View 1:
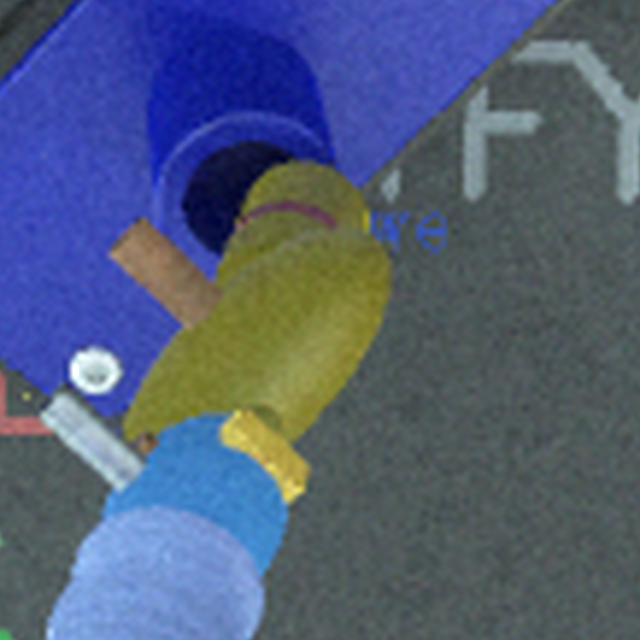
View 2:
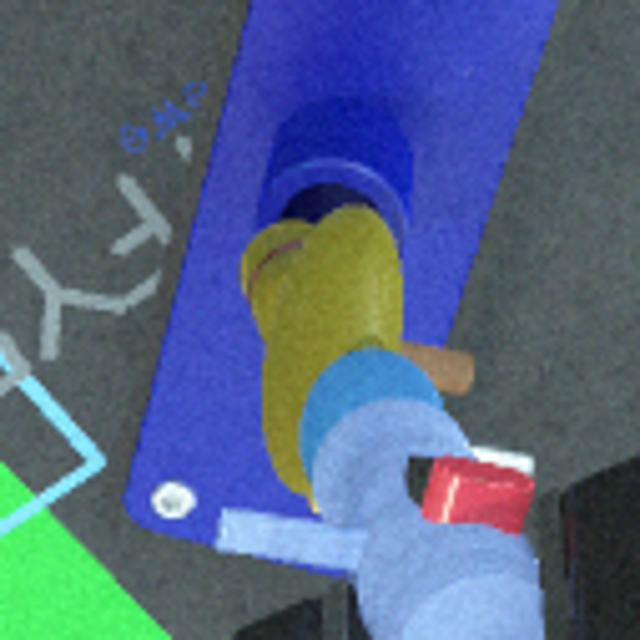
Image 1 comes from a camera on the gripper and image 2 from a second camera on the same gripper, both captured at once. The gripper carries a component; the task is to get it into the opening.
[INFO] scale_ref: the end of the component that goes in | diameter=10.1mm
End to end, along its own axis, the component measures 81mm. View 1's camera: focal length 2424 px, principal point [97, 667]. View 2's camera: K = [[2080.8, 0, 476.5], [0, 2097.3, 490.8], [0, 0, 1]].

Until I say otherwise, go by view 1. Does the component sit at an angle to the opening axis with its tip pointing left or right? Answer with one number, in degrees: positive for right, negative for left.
15
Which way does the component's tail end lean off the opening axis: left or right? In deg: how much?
15 deg left
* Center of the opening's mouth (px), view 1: [249, 202]
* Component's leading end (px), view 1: [307, 217]
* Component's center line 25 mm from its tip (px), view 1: [247, 375]
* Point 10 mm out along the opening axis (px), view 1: [258, 260]
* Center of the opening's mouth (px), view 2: [331, 233]
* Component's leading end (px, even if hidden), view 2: [290, 270]
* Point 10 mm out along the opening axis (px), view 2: [324, 278]
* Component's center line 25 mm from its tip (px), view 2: [333, 356]
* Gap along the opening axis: 3.5 mm
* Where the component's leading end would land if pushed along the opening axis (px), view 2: [293, 254]
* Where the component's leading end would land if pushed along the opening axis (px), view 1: [303, 197]
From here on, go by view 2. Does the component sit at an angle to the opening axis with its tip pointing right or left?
Left
